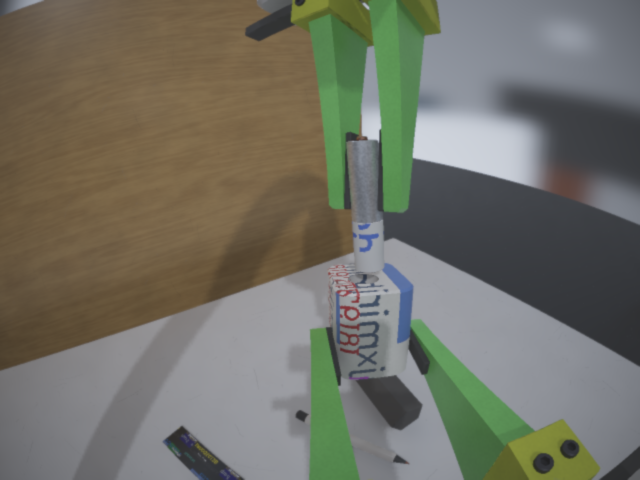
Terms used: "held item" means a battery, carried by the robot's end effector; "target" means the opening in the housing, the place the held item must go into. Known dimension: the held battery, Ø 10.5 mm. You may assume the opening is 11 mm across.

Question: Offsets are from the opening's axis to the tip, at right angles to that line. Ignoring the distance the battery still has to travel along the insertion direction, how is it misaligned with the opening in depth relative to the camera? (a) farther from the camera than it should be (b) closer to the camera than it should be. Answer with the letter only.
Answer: a

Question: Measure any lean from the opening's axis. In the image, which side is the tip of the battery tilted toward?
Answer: Right

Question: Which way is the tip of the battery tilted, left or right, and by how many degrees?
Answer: Right, 3 degrees

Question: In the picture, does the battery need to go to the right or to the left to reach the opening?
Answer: It needs to go to the left.

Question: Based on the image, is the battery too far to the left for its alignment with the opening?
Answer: No

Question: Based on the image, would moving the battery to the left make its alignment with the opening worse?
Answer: No

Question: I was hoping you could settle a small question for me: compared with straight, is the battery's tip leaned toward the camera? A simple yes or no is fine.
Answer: No

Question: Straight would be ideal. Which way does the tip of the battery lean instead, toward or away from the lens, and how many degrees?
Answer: Away from the lens, 5°
